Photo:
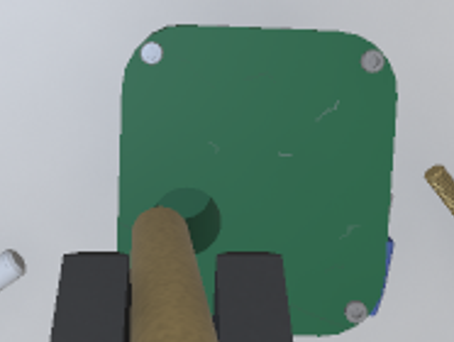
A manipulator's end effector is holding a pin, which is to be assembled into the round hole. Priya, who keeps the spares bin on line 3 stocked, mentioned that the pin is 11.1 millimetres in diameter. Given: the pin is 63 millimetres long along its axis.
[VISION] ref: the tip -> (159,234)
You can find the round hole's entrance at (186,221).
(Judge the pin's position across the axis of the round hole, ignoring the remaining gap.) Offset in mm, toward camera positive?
-2 mm
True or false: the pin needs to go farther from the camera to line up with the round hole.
False
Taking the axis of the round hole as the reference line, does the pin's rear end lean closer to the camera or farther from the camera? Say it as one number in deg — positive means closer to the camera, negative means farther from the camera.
-0.1
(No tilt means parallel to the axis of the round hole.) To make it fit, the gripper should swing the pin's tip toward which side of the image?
Right
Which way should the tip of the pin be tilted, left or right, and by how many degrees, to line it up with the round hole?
Right, 2.4 degrees
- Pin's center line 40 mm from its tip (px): (171,324)
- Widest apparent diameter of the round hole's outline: 70 px
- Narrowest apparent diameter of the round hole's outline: 68 px
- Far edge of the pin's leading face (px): (161,262)
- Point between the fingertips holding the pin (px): (173,291)
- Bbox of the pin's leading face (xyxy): [131, 207, 188, 262]
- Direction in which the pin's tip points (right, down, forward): [-0.07, -0.10, 0.99]
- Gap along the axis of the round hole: 0 mm
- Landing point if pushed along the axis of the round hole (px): (160,234)
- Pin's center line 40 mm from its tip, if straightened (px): (159,324)
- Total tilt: 2.4°
